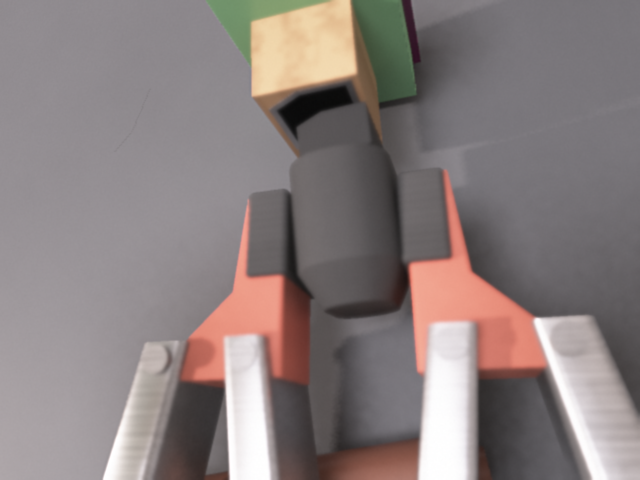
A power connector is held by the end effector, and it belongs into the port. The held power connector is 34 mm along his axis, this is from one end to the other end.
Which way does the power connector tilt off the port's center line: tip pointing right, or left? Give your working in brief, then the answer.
Tip at (341, 135)
30 mm back along its center line: (360, 289)
If it were straight, that would be at (353, 289)
The difference has a component of 7.8 px right
At about 5.8 px/mm, that's 7.8 / 5.8 = 1.3 mm
Its tail end leans asin(1.3 / 30) = 2° that way, so its tip points left
So: Left
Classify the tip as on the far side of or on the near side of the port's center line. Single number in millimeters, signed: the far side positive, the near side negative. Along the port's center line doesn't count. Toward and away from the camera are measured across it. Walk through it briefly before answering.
Tip at (341, 135), port at (323, 122)
Gap along the axis ≈ 1.5 mm
Pushed straight in, it lands at (341, 128)
Its miss has a component of 7.1 px to the far side
Scale that way ≈ 2.77 px/mm
Offset = 7.1 / 2.77 = 2.6 mm
So: 2.6
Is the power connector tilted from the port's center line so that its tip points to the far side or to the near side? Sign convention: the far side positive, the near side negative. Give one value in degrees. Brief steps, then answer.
Tip at (341, 135)
30 mm back along its center line: (360, 289)
If it were straight, that would be at (353, 289)
The difference has a component of 0.6 px to the far side
At about 1.28 px/mm, that's 0.6 / 1.28 = 0.5 mm
Its tail end leans asin(0.5 / 30) = 1° that way, so its tip points to the near side
So: -1
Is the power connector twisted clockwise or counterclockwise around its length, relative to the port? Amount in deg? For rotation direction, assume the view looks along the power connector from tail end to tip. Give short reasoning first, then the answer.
Across its tip, its midline runs from (308, 143) to (375, 127)
Matched to the port, that would run from (308, 143) to (375, 127)
So it's rolled about 0°
So: 0 degrees
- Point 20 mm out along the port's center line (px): (329, 222)
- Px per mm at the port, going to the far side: 2.8
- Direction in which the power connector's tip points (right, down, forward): [-0.10, -0.95, 0.31]
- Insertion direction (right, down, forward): [-0.06, -0.94, 0.32]
